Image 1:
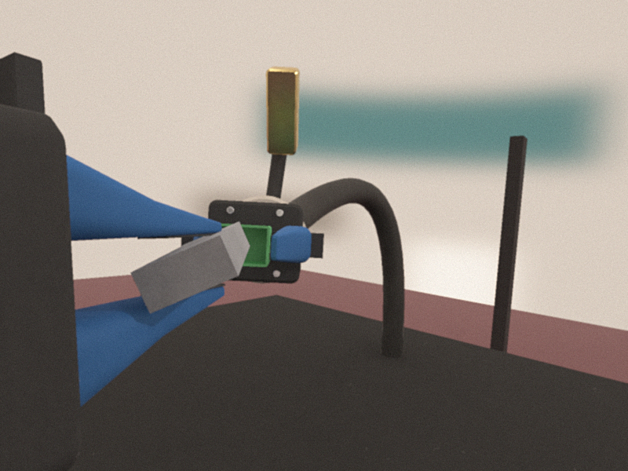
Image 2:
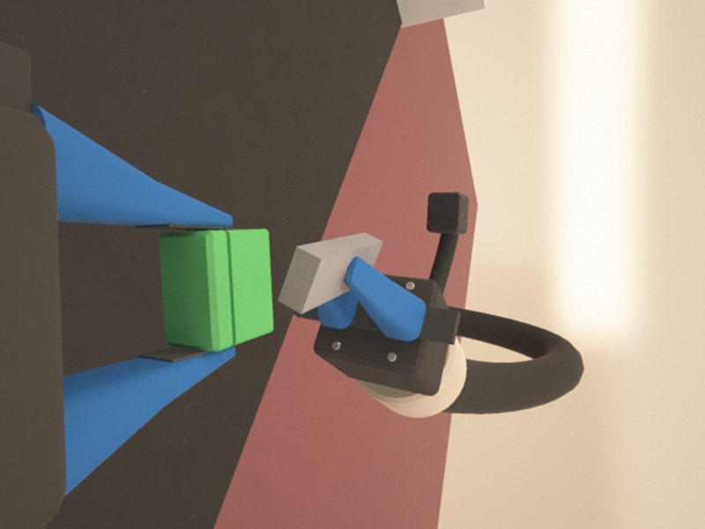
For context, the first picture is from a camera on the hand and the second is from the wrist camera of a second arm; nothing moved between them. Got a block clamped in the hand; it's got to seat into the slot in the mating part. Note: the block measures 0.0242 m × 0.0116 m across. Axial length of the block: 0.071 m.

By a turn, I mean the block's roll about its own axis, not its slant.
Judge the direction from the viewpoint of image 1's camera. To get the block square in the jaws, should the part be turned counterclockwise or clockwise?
Clockwise
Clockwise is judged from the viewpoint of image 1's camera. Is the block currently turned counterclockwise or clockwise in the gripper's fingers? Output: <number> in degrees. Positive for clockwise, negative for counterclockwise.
-21
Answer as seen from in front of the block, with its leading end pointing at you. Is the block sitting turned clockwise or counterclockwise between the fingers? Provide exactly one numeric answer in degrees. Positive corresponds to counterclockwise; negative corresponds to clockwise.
-21
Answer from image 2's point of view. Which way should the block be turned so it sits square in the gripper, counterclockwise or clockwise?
Counterclockwise
